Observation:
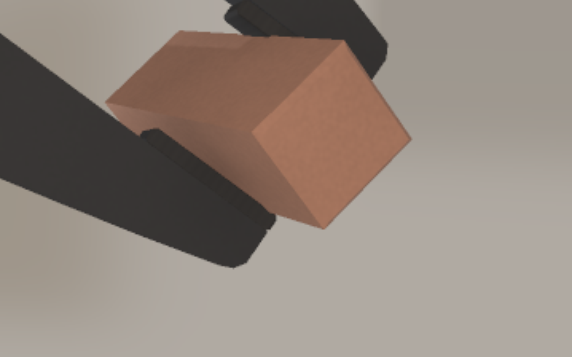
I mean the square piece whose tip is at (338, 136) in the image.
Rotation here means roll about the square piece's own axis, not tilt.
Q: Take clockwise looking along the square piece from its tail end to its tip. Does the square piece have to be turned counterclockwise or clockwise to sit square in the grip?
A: Clockwise
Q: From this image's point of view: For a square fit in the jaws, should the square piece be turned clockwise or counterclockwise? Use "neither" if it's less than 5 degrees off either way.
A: Counterclockwise
